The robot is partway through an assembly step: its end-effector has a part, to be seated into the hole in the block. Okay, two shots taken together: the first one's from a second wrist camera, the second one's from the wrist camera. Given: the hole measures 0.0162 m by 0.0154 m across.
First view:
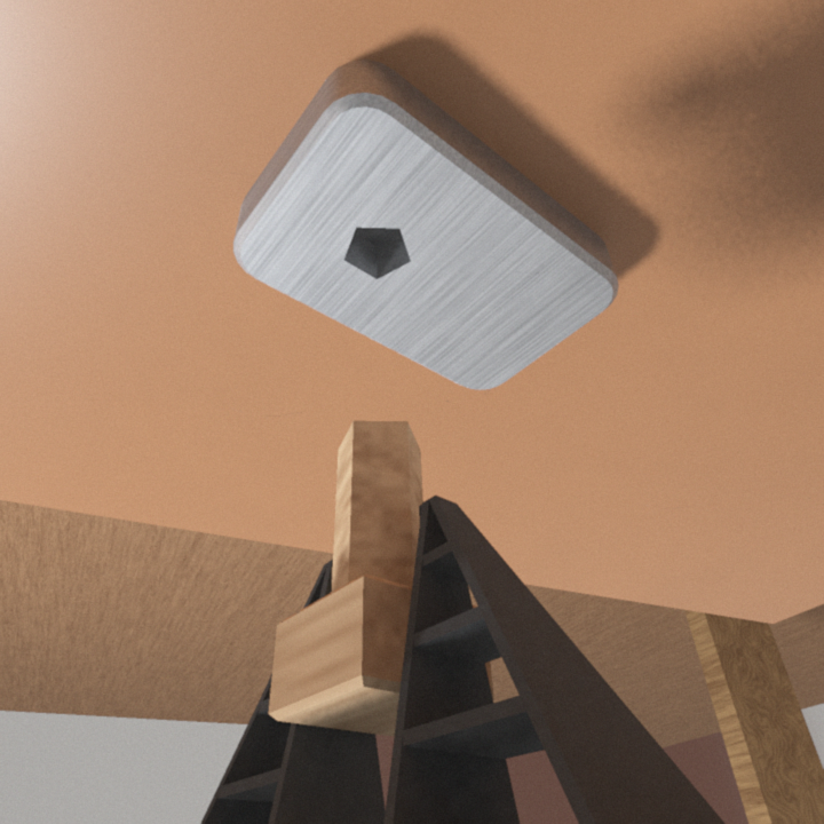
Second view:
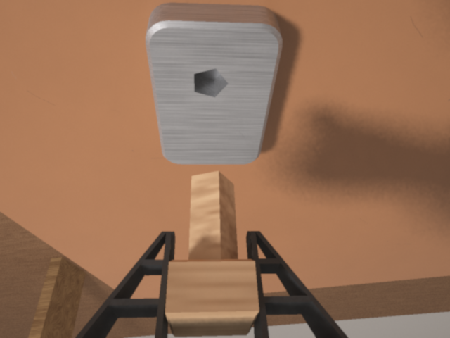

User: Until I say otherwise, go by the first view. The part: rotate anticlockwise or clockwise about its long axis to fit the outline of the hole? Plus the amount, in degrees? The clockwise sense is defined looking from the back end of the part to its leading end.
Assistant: 0.0°
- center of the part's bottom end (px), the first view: (379, 442)
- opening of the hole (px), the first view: (377, 252)
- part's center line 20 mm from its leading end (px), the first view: (380, 540)
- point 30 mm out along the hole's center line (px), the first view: (378, 344)
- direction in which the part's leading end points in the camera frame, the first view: [-0.03, -0.79, 0.61]
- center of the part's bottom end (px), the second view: (210, 184)
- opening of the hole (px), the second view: (209, 83)
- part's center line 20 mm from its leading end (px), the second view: (211, 236)
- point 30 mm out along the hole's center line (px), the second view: (209, 132)
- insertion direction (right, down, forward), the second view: [-0.03, -0.80, 0.60]
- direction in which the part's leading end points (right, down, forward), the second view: [-0.03, -0.79, 0.61]
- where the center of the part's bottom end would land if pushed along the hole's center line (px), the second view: (209, 83)
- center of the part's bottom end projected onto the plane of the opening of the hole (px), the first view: (378, 251)
